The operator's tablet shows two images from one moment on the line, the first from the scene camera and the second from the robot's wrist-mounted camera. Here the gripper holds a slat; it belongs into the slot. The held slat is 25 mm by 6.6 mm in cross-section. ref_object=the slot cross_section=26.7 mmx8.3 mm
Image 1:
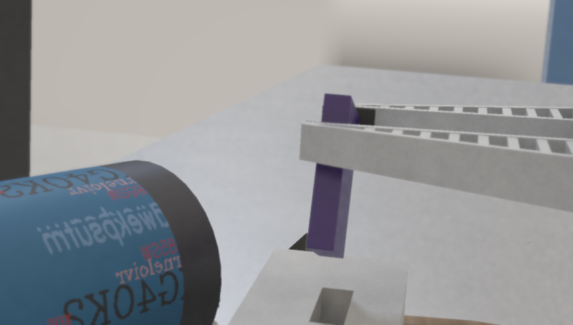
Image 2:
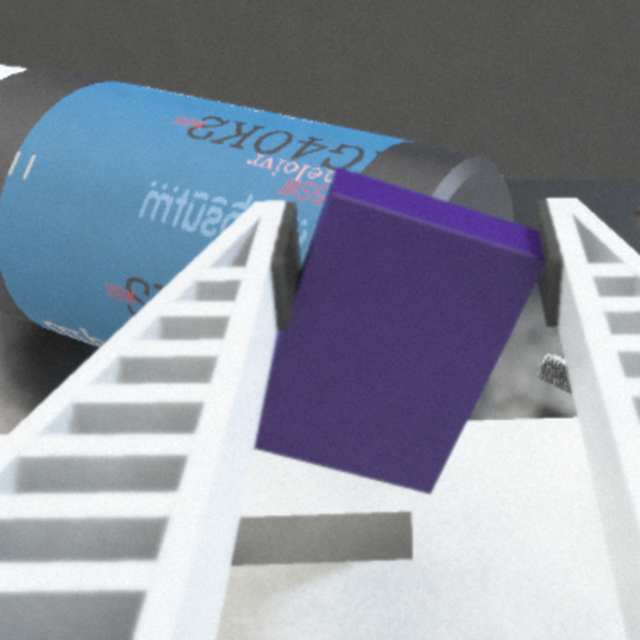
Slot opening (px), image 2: [312, 538]
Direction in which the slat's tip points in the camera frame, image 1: [-0.12, 0.98, -0.15]
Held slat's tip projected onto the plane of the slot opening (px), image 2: [343, 519]
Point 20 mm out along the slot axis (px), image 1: [338, 227]

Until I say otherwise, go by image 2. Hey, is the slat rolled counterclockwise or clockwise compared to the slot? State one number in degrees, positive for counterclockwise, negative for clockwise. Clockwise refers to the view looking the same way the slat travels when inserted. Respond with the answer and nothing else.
-2

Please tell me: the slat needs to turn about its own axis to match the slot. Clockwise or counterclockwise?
Counterclockwise

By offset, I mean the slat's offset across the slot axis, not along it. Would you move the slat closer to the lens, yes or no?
Yes

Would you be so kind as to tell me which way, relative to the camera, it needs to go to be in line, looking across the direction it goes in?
Toward the camera

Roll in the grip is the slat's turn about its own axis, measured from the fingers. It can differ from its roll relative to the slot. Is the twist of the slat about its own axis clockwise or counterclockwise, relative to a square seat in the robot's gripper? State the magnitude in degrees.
0°

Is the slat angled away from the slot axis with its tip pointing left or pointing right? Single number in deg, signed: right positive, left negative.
-20

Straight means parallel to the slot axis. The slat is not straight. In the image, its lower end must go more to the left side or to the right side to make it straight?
right
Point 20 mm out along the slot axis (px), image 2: [302, 422]

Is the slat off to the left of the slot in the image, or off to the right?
It's off to the right.
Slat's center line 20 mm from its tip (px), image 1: [334, 174]
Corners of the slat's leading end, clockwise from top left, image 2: [249, 411], [429, 459], [430, 495], [241, 447]
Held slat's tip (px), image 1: [325, 253]
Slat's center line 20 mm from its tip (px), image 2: [389, 335]
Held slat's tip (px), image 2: [339, 453]
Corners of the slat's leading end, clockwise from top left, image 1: [306, 247], [333, 250], [343, 258], [318, 255]
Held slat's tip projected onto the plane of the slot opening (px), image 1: [322, 299]
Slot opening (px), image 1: [332, 305]
